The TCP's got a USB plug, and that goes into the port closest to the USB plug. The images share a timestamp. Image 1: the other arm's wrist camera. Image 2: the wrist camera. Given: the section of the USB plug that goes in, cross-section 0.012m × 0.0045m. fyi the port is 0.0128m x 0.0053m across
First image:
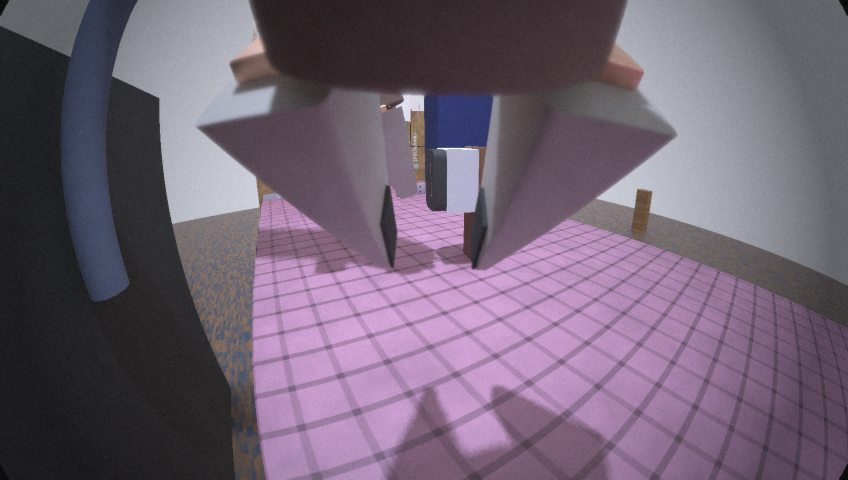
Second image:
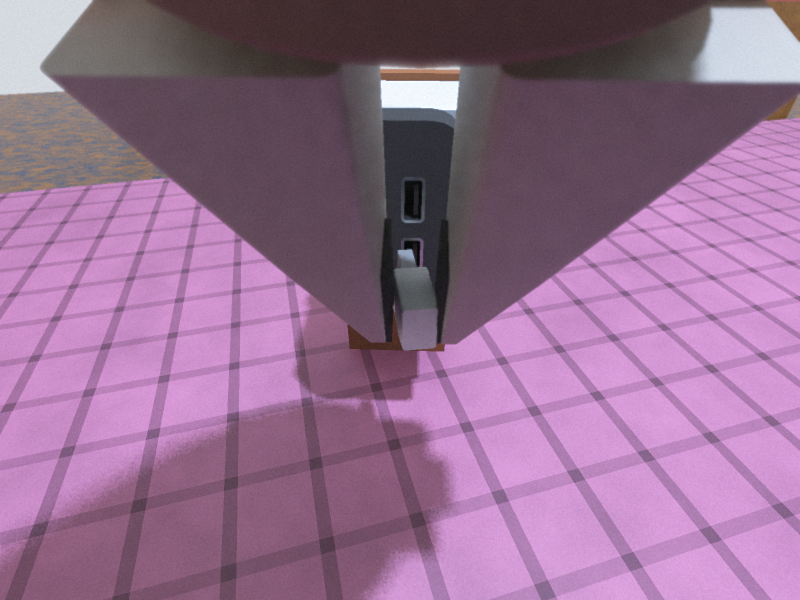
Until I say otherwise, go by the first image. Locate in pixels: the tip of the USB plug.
(424, 188)
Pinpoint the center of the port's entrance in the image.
(431, 189)
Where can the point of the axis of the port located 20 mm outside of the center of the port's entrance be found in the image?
(412, 190)
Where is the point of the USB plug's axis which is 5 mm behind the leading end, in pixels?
(420, 188)
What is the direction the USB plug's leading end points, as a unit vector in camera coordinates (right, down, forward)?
[0.94, -0.11, 0.33]
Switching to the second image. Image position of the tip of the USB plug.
(404, 266)
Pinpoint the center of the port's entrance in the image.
(411, 257)
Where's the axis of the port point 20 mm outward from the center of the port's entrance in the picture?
(410, 294)
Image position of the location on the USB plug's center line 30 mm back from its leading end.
(419, 327)
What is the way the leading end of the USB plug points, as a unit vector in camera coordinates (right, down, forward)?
[-0.12, -0.59, 0.80]
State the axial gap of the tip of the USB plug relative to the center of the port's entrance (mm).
6.8 mm
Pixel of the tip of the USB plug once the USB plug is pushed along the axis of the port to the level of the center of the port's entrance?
(405, 254)
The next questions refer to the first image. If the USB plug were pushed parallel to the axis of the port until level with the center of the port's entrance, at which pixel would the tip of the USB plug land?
(430, 188)
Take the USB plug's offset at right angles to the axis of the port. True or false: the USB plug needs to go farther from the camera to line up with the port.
False
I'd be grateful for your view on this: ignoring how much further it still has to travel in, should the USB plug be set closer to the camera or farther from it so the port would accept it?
closer
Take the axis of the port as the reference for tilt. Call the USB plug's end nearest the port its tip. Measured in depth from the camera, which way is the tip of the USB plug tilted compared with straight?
Away from the camera
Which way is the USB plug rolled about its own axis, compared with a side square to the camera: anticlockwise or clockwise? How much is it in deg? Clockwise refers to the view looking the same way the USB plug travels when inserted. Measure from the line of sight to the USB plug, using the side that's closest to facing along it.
Unclear from this view: probably between 35.0 deg clockwise and 7.0 deg anticlockwise. A closer look or another angle would help.
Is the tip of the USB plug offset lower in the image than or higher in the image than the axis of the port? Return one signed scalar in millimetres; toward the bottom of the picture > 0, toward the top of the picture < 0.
-1.4
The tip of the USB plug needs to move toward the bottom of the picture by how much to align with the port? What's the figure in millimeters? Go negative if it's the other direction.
1.4
